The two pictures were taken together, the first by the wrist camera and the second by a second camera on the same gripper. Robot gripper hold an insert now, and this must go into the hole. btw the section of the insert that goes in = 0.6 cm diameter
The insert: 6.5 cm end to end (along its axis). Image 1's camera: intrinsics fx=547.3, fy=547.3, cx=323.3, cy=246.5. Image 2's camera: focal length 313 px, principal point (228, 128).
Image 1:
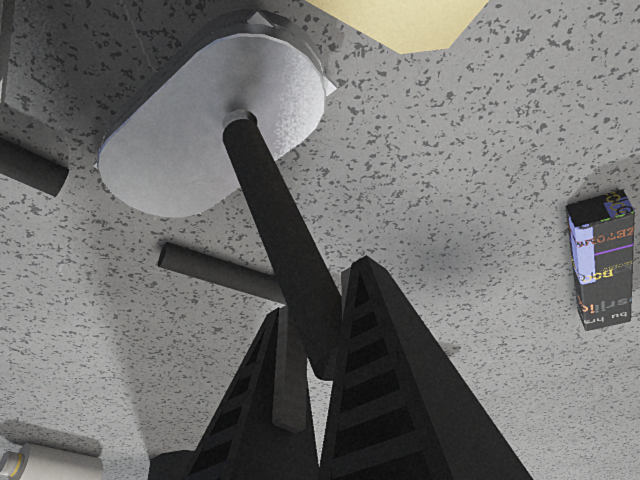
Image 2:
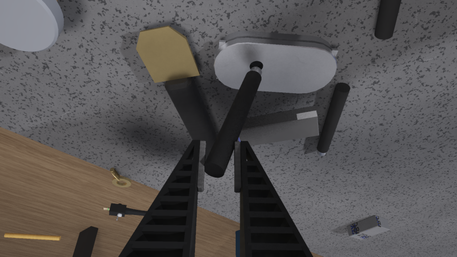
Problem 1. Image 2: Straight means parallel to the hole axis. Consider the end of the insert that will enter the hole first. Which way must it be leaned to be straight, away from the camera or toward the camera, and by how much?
Toward the camera, 10°
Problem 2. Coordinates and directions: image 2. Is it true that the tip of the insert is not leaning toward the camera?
Yes
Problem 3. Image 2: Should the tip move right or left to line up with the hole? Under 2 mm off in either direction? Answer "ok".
ok
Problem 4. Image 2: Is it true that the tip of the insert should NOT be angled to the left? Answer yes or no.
no
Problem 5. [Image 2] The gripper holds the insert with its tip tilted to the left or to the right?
The tip is tilted to the right.
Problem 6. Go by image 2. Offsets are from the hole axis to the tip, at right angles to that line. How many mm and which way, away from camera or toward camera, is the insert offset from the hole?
1.7 mm away from the camera.
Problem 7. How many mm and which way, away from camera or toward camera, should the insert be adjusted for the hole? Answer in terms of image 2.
1.7 mm toward the camera.
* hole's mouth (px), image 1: (242, 121)
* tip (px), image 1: (235, 122)
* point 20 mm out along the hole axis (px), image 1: (237, 186)
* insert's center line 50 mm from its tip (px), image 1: (306, 284)
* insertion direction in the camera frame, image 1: [-0.04, -0.78, 0.62]
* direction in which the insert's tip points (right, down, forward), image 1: [-0.33, -0.65, 0.68]
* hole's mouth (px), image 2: (256, 66)
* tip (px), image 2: (256, 71)
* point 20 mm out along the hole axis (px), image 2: (258, 95)
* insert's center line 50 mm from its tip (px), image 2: (226, 140)
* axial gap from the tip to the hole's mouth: 1.9 mm
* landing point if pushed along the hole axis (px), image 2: (256, 69)
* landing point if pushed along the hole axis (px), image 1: (235, 117)
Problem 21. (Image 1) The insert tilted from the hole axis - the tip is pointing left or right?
left
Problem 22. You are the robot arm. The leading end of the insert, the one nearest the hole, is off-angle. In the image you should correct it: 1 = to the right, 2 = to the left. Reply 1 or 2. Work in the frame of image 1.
1
